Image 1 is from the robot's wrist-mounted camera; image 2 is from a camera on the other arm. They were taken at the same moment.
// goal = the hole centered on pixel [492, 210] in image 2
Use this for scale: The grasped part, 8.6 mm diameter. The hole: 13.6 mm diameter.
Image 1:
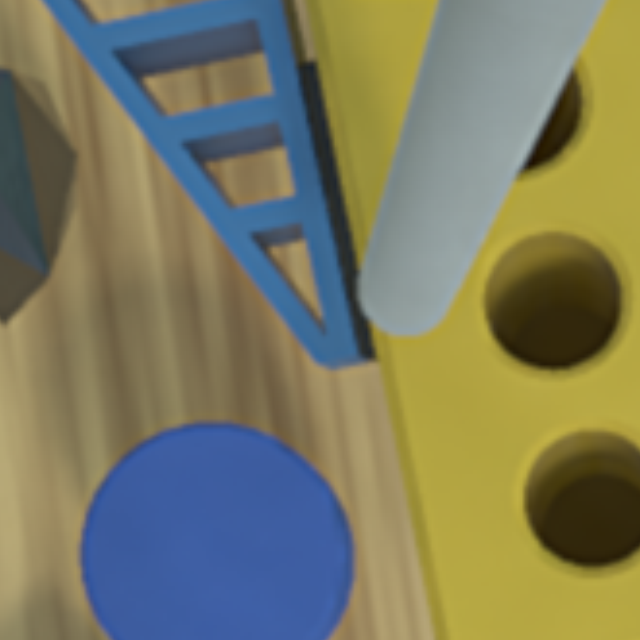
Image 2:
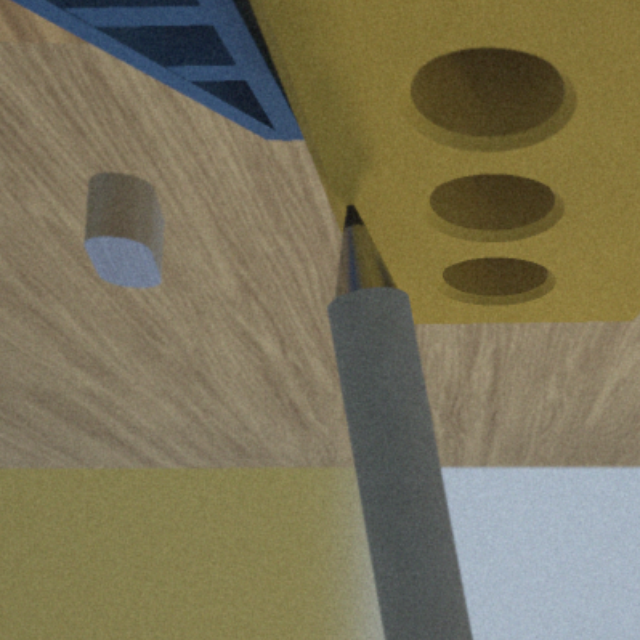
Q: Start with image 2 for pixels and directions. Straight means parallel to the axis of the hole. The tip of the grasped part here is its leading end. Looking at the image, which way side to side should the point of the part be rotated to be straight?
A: Right
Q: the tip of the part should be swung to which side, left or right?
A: right
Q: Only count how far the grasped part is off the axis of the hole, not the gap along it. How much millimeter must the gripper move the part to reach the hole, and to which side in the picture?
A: 15.2 mm to the right
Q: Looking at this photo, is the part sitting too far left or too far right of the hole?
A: It's sitting too far left.
